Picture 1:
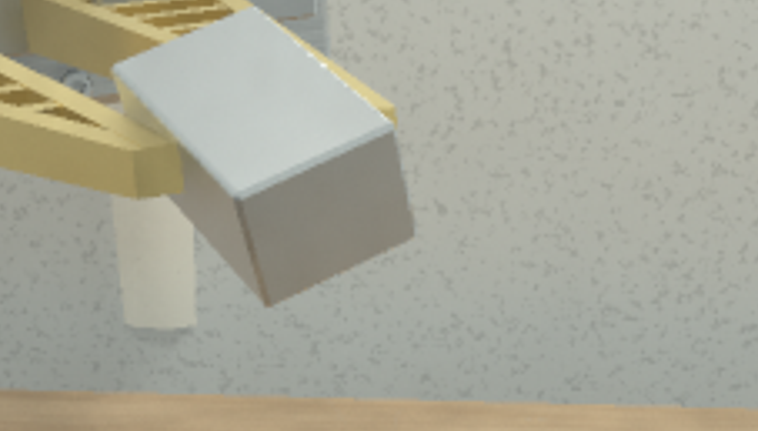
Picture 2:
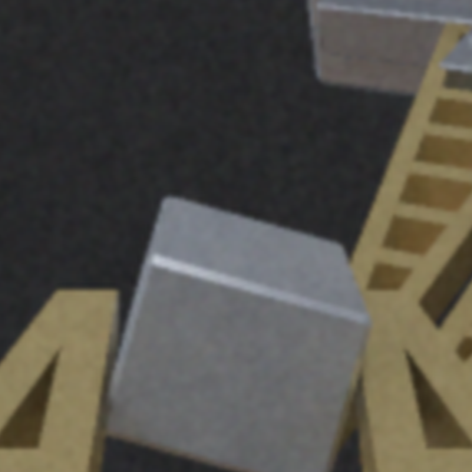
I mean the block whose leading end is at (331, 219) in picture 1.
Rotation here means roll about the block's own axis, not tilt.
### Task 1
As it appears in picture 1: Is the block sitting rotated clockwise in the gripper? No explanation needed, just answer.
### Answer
no
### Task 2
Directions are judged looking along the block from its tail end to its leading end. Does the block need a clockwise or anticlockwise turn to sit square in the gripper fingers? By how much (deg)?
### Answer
15.7° anticlockwise
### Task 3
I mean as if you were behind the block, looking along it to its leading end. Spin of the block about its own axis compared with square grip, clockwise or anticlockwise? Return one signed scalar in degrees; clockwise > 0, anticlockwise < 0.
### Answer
15.7
